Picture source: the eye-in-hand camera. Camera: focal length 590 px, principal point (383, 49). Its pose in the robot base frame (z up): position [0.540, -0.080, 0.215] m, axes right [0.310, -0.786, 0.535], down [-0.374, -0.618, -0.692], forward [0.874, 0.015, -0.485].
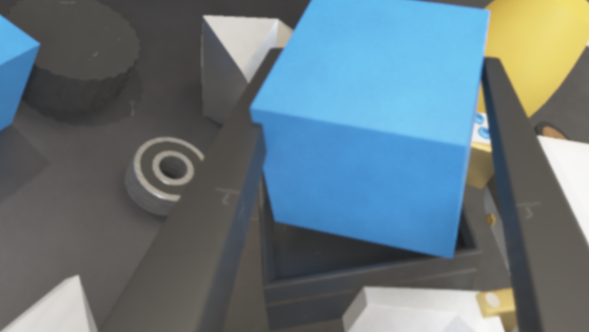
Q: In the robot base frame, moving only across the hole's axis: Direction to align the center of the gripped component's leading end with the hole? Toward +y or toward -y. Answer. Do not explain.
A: +y

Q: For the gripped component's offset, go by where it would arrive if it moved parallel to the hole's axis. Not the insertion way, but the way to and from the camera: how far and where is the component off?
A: 2 mm too far from the camera

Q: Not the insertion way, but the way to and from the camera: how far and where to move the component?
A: 2 mm closer to the camera

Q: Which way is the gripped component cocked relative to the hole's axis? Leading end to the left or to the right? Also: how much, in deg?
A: 3° right

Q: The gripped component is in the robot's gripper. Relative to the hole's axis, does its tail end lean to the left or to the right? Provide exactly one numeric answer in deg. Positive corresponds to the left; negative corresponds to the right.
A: +3

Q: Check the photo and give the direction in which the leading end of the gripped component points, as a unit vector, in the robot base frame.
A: [0.28, -0.47, -0.84]

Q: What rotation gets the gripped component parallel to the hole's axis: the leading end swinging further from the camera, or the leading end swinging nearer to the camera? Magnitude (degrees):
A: 1° nearer

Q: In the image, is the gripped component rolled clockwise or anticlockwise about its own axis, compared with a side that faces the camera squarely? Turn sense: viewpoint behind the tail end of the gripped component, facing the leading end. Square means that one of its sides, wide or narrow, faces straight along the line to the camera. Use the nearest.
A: clockwise

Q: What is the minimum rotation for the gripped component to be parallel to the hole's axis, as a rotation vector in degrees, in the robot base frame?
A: [3, 2, 0]

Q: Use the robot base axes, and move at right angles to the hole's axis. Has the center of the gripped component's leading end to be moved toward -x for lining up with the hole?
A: yes

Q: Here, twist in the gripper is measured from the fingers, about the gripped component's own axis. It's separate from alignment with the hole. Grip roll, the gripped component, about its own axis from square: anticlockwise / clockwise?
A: clockwise

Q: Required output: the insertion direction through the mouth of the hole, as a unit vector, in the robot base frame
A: [0.25, -0.43, -0.87]

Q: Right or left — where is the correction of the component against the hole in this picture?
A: Left

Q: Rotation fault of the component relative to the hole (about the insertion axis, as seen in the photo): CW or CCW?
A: CW

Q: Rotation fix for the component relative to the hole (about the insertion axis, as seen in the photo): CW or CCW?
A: CCW
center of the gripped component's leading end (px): (382, 168)
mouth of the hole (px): (357, 180)
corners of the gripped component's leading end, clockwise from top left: (329, 98), (475, 122), (452, 259), (275, 221)
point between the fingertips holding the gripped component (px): (384, 60)
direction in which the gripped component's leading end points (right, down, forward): [0.01, 0.76, 0.65]
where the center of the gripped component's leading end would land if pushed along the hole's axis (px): (382, 175)
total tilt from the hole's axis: 3°
